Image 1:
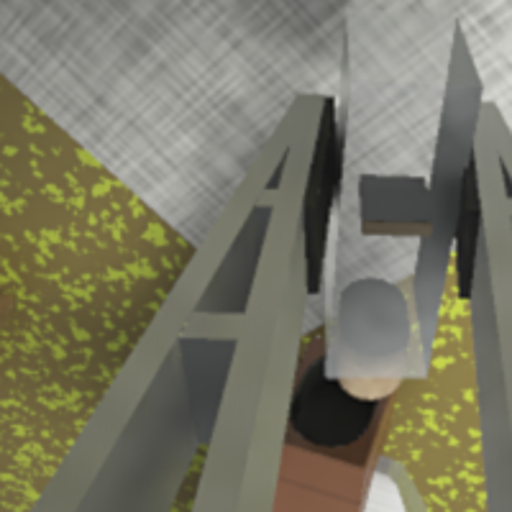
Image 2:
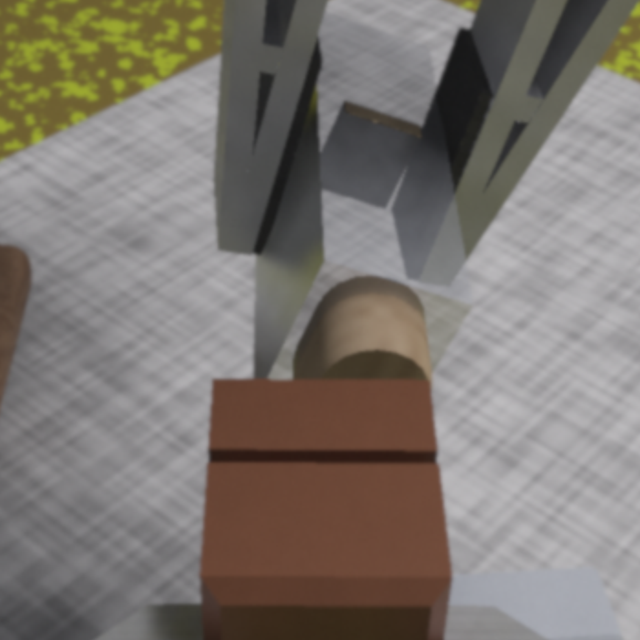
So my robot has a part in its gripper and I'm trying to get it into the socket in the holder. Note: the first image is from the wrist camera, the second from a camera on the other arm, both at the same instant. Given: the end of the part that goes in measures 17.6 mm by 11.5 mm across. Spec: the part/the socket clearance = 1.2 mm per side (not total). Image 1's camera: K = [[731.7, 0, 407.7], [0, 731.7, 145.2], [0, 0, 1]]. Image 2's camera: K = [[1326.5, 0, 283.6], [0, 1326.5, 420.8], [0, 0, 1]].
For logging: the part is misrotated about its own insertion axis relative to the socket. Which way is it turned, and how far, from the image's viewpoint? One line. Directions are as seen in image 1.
counterclockwise 20 degrees
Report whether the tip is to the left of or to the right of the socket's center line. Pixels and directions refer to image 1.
right
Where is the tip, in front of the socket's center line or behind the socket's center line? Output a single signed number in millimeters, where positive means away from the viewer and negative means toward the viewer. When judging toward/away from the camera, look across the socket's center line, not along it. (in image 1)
0.5
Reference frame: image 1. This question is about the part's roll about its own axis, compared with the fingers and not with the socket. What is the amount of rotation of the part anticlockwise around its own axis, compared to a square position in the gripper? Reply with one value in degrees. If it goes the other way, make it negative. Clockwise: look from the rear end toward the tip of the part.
6
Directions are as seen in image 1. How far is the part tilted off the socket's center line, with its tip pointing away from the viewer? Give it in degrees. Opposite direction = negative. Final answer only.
0
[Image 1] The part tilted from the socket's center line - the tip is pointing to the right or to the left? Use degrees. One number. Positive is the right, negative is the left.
0
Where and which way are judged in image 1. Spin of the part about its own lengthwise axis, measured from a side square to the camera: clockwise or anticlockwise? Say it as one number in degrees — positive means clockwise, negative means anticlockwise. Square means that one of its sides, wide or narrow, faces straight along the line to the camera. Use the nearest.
-9
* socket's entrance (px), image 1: (336, 396)
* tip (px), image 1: (368, 359)
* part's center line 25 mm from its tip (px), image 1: (382, 252)
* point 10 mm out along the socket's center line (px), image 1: (340, 359)
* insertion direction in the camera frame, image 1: [-0.12, 0.83, 0.54]
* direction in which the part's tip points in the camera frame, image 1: [-0.12, 0.83, 0.54]
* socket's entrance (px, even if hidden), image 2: (317, 476)
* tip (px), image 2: (362, 412)
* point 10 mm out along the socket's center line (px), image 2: (316, 404)
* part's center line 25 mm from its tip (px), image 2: (352, 261)
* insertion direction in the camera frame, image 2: [0.00, 0.68, -0.73]
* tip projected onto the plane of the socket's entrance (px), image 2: (366, 488)
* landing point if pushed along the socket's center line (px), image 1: (363, 397)
